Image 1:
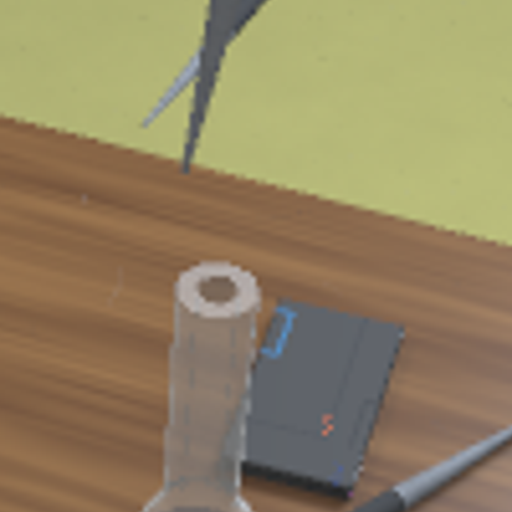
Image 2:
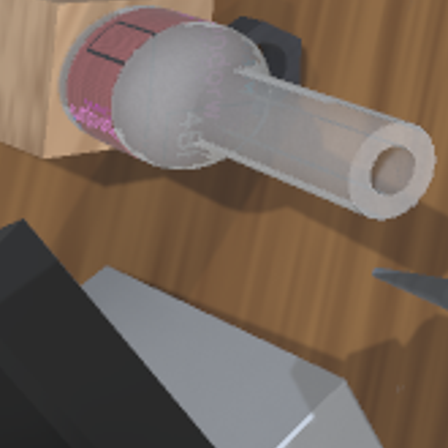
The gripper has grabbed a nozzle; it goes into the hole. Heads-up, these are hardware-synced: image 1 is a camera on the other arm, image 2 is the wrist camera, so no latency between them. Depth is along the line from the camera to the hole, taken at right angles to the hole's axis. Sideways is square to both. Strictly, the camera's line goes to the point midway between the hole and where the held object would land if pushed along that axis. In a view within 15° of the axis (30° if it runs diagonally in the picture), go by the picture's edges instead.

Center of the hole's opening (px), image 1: x=217, y=289
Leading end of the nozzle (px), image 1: x=184, y=172
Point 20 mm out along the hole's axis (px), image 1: x=225, y=197
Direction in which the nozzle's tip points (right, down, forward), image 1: [-0.15, 0.71, 0.69]
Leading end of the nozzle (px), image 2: x=376, y=272
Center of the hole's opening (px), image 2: x=393, y=170
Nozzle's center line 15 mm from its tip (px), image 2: x=430, y=288
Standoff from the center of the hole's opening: 15.5 mm
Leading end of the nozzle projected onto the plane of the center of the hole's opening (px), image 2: x=318, y=245
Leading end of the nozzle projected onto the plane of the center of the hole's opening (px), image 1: x=179, y=242
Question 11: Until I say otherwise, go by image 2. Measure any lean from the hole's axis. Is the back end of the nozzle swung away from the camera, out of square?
No
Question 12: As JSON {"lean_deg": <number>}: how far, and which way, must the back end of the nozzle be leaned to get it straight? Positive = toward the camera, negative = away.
{"lean_deg": -8}
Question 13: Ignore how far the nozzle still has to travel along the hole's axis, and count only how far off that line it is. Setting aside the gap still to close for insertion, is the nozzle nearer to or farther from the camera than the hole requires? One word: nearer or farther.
nearer
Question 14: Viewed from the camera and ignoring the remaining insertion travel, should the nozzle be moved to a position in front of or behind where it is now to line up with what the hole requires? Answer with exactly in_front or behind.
behind
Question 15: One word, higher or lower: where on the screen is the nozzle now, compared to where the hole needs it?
lower
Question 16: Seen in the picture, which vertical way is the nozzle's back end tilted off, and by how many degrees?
Up, 4°
